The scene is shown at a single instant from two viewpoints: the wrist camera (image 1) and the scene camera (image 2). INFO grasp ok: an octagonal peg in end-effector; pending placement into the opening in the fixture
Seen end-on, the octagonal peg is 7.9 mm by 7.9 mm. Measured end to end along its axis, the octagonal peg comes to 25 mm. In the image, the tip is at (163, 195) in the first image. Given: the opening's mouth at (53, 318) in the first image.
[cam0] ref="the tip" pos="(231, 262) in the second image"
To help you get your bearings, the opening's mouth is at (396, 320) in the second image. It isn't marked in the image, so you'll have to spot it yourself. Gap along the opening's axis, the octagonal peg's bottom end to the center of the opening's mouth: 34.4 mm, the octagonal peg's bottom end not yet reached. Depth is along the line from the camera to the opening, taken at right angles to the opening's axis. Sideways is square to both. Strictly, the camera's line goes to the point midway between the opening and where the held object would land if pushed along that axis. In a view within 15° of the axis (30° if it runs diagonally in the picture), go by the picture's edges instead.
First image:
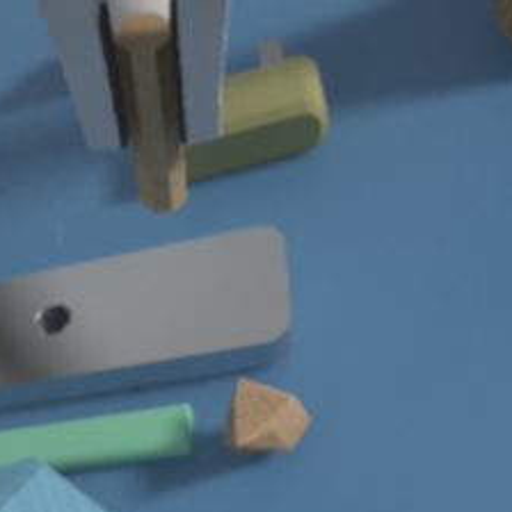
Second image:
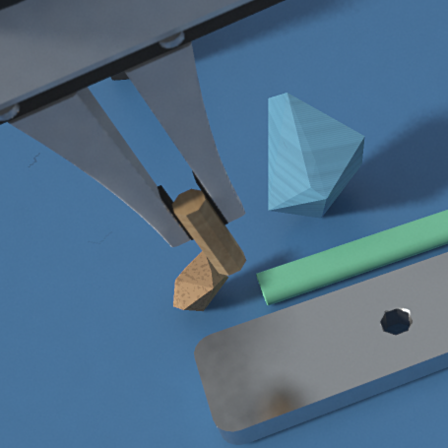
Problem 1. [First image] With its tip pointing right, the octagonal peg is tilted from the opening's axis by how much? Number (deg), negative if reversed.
-8
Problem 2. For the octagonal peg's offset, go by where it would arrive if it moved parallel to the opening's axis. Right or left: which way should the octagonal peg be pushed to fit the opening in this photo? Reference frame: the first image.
It should be pushed to the left.
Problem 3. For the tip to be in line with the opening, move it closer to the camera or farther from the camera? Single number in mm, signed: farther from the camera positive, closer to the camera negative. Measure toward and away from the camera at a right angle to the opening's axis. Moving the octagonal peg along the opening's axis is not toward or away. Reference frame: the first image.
25.6
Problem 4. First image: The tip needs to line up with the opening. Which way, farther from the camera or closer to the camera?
Farther
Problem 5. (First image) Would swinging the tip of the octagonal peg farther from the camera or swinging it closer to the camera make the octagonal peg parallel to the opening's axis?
Closer
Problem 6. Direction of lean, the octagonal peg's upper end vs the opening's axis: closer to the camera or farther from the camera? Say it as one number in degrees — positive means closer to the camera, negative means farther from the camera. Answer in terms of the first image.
5
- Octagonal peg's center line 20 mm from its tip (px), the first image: (147, 70)
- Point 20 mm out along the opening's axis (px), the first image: (12, 255)
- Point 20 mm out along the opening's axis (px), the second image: (389, 279)
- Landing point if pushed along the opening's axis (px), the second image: (259, 336)
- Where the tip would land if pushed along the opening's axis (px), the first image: (205, 328)
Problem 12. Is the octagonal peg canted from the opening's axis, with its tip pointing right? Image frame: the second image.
Yes
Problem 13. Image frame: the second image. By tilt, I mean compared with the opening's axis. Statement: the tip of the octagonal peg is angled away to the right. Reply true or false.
true
